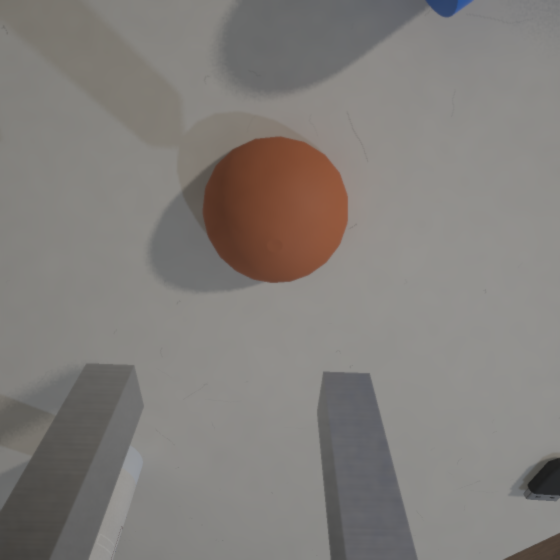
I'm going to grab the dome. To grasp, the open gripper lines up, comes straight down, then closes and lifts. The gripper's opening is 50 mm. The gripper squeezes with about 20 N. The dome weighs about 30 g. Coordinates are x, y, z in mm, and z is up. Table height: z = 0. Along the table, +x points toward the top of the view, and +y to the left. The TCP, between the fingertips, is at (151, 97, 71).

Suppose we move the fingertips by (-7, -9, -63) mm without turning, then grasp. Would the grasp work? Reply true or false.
false

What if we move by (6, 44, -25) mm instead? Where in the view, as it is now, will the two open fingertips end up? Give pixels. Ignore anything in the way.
(25, 311) and (180, 317)

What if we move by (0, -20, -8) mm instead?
(214, 364) and (383, 370)

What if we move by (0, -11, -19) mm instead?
(191, 338) and (347, 343)

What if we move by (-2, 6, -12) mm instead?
(133, 359) and (296, 365)
